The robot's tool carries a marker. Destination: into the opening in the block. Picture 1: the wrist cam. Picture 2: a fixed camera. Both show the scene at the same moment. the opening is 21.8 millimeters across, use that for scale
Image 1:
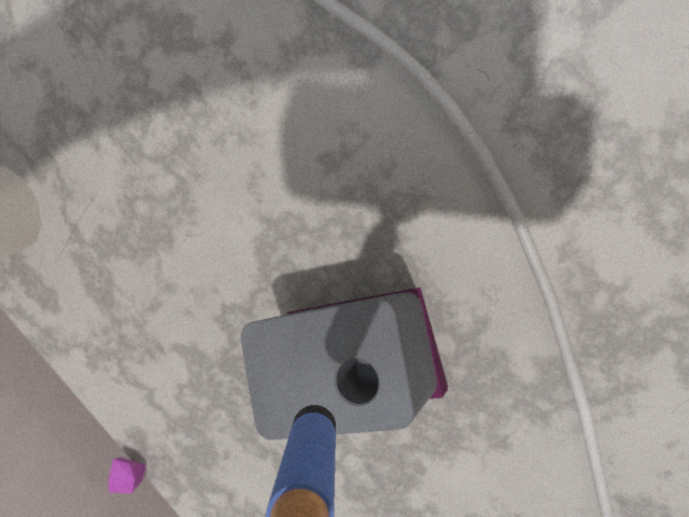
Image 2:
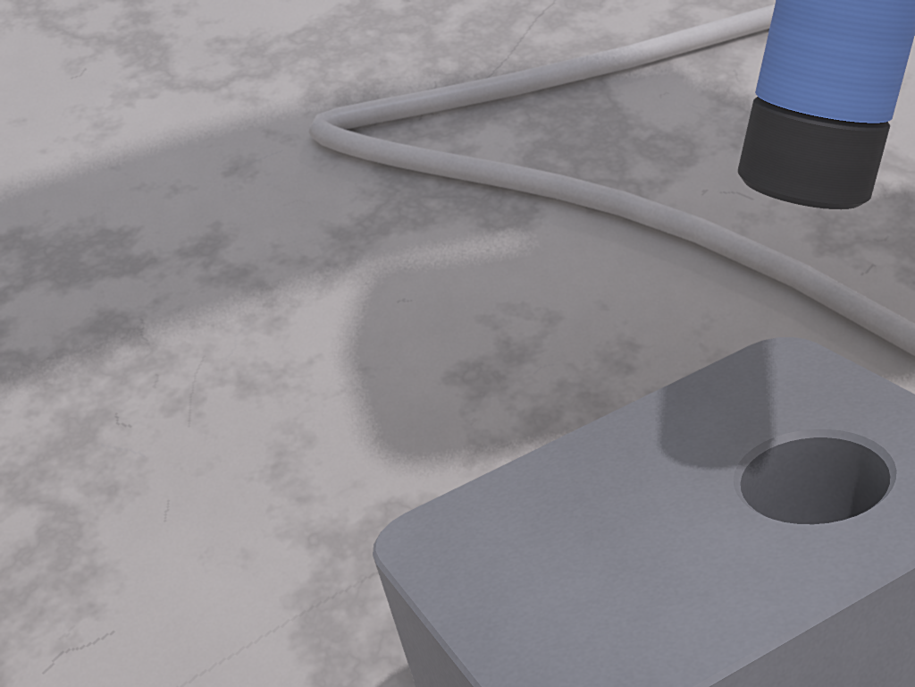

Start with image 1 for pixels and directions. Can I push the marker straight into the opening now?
Not yet. Swing the marker's back end 21° left, pivoting on its leading end. Shift the marker 6 mm up in the image. Then push it straight in.
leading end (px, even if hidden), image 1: (314, 425)
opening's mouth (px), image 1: (356, 381)
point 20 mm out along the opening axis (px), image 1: (341, 391)
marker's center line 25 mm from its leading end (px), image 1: (310, 449)
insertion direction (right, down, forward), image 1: [0.36, 0.01, 0.93]
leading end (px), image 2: (801, 190)
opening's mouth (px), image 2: (813, 474)
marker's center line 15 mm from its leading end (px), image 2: (830, 73)
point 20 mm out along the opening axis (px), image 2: (800, 361)
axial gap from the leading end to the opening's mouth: 49 mm
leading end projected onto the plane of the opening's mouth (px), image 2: (834, 496)
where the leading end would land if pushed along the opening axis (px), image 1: (356, 394)
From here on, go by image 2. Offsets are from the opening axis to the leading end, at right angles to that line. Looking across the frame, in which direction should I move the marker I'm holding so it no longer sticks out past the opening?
To the left.
